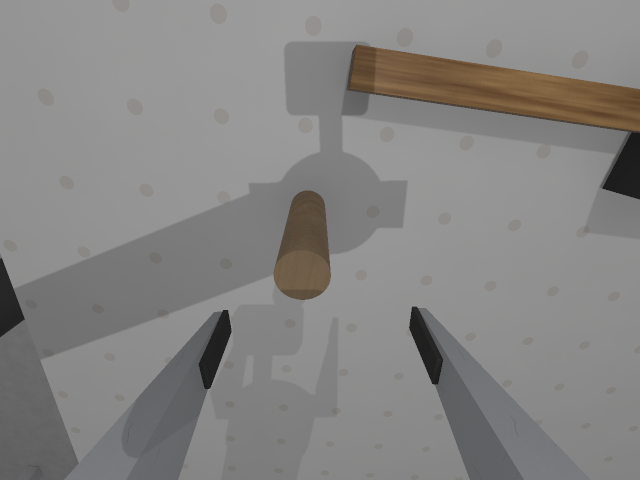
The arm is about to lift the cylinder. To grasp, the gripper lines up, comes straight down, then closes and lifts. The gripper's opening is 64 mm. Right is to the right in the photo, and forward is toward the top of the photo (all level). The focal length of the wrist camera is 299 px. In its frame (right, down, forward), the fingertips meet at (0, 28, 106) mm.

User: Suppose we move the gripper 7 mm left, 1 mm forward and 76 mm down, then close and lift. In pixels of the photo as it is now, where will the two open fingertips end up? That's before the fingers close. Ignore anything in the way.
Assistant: (252, 234) and (361, 232)

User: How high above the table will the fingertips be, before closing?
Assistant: 55 mm

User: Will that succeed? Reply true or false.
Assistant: true
